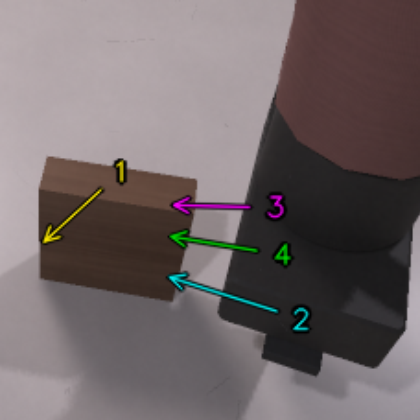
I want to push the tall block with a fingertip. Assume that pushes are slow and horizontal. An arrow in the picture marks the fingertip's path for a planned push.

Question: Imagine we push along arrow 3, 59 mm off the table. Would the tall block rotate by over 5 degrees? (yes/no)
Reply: no
